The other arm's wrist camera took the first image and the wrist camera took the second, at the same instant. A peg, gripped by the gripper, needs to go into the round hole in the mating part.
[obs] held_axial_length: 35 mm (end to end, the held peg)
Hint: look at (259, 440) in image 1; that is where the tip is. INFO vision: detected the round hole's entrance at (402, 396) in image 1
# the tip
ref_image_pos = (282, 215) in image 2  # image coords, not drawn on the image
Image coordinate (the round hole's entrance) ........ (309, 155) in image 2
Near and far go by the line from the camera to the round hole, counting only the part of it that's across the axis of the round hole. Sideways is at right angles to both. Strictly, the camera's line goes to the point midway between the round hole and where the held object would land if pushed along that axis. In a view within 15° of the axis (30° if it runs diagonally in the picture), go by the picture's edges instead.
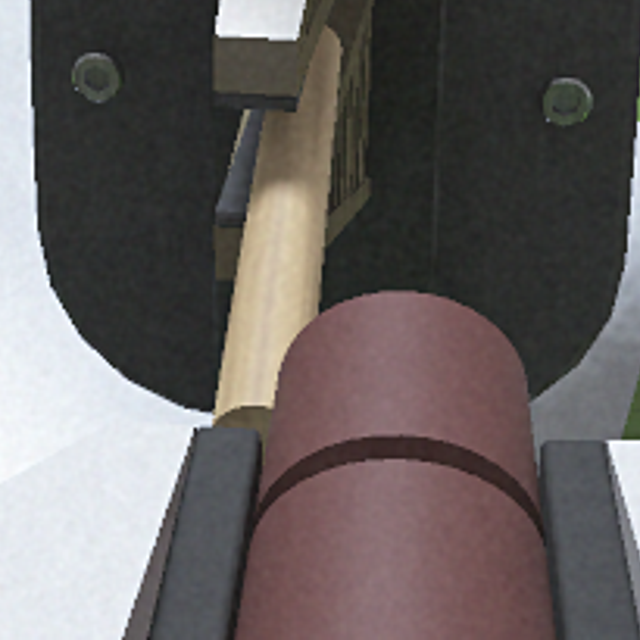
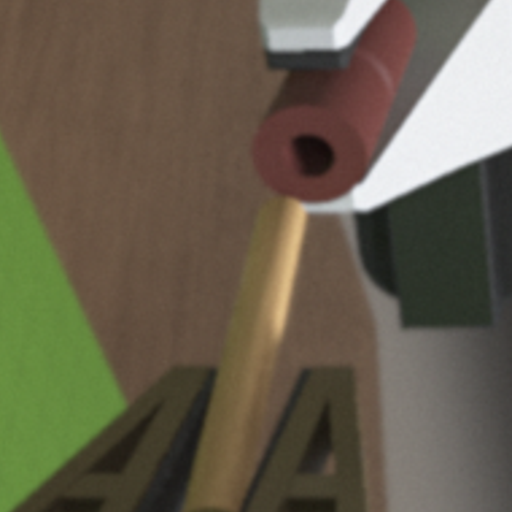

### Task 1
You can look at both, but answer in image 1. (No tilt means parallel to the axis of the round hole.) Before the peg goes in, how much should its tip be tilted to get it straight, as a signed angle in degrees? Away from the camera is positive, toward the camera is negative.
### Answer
-7.2°
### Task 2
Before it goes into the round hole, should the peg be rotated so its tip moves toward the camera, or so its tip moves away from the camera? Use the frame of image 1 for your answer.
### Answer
It should be rotated so its tip moves toward the camera.
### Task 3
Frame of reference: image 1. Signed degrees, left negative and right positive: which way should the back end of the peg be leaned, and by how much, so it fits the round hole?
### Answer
+1.6°
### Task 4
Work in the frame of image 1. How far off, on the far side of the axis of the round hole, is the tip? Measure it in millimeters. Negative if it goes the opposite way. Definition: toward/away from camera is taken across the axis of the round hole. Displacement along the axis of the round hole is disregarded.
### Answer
3.4
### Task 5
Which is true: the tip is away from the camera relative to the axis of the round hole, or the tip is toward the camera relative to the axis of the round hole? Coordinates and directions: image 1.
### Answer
away
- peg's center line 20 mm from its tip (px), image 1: (291, 182)
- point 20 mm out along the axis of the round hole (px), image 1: (408, 184)
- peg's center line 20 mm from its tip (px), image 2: (245, 373)
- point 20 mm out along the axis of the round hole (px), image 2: (241, 304)
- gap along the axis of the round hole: 0.4 mm
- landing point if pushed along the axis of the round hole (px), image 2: (283, 213)
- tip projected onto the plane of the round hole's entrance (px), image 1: (258, 445)
